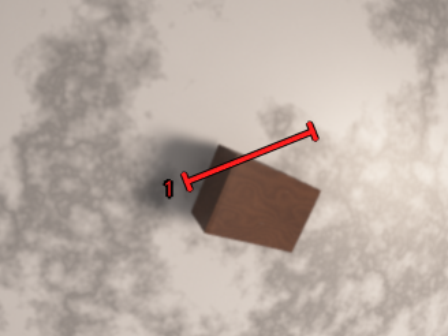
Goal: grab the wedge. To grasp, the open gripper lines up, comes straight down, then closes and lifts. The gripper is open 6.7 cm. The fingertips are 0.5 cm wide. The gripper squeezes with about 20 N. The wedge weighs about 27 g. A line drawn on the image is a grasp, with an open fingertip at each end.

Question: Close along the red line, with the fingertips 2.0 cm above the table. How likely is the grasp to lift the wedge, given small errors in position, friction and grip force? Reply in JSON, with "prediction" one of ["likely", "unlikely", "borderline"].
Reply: {"prediction": "unlikely"}
